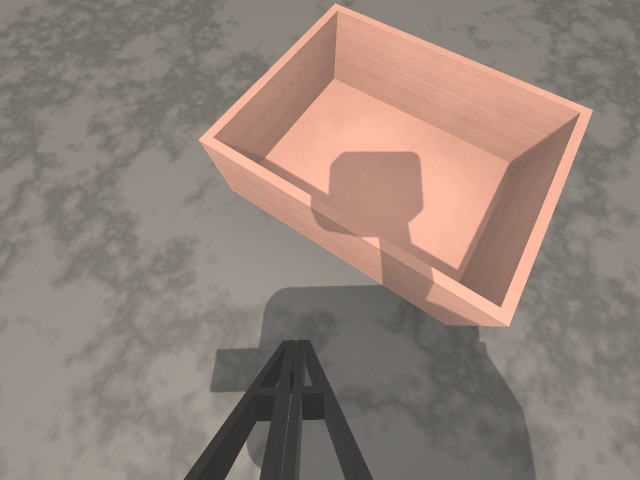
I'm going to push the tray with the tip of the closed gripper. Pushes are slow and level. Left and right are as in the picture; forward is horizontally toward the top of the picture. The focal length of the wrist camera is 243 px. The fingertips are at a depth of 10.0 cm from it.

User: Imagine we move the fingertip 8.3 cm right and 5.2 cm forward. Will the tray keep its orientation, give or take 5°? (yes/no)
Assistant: no
